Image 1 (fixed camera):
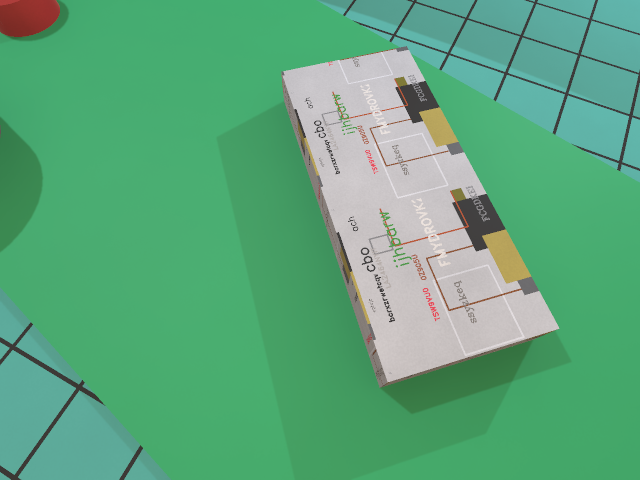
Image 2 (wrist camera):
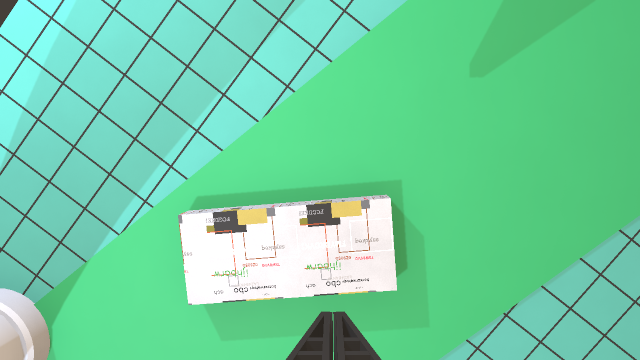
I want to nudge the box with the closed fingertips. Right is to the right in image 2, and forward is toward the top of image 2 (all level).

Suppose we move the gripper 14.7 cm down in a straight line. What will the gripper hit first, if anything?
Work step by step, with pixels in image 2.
Path of the gripper's tip: [333, 323] to [331, 229]
Height above the table: 17.5 cm to 2.8 cm
Nothing is in the way.
Answer: Nothing
